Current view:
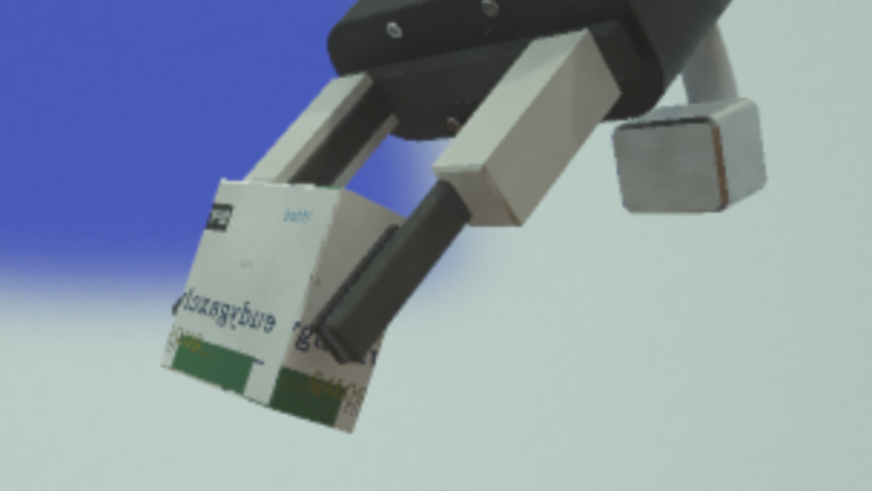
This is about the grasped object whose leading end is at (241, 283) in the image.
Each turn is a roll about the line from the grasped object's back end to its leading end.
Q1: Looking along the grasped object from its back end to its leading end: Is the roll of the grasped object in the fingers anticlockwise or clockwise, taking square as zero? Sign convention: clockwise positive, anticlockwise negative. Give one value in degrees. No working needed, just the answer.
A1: -5
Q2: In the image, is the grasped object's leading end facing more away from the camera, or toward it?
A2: Toward
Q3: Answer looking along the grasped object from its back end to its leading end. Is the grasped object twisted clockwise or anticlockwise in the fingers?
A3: Anticlockwise
